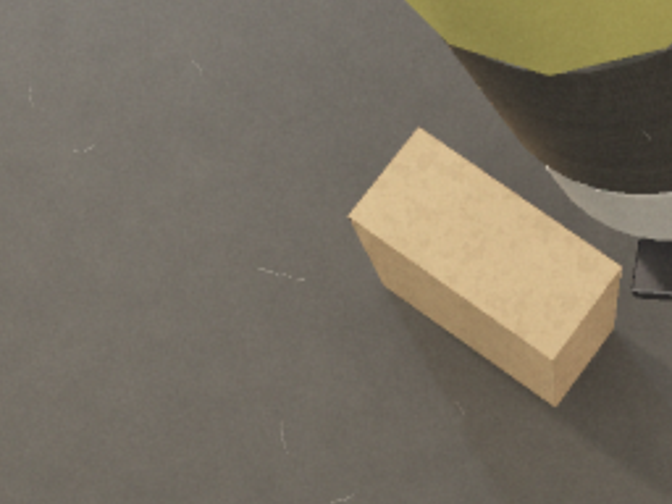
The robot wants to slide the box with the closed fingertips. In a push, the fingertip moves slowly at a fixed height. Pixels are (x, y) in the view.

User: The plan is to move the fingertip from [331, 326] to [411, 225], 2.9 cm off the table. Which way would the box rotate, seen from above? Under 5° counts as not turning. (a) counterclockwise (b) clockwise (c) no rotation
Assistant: b
